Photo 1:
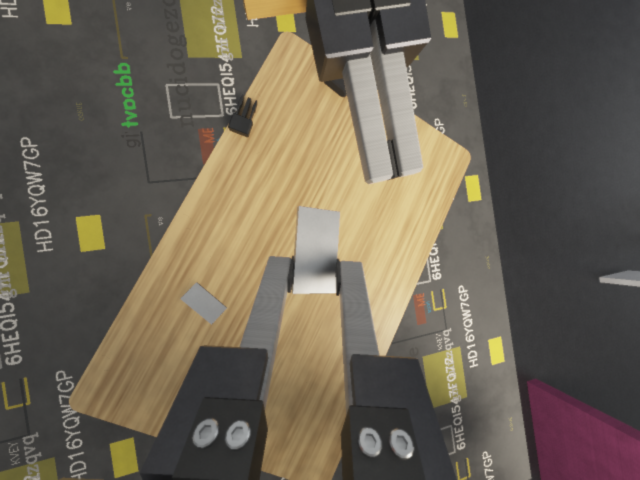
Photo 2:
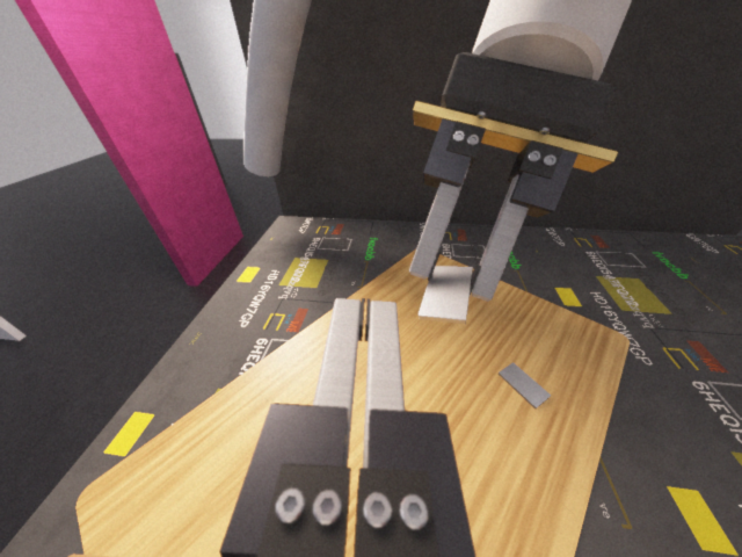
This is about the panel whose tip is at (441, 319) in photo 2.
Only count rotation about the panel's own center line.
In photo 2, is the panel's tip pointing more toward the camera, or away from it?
Toward
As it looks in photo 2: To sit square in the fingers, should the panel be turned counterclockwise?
No
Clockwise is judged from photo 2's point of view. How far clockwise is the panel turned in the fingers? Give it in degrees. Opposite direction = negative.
-23
